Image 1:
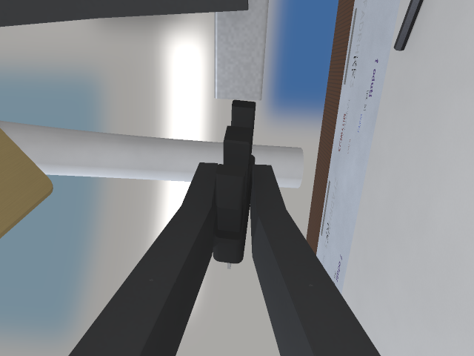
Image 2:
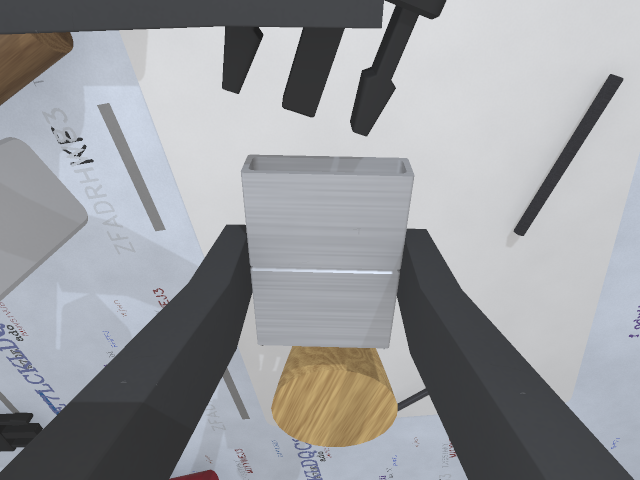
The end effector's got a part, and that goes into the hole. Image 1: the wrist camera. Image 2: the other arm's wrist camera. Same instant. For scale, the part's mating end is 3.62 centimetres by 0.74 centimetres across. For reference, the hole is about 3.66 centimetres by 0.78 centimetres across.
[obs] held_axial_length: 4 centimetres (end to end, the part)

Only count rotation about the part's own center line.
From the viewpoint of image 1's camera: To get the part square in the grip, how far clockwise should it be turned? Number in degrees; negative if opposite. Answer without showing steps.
-6.0

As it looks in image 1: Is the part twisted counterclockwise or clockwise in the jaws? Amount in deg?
6.0 degrees clockwise

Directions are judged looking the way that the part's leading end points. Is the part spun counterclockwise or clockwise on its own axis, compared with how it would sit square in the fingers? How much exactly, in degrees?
6.0 degrees counterclockwise
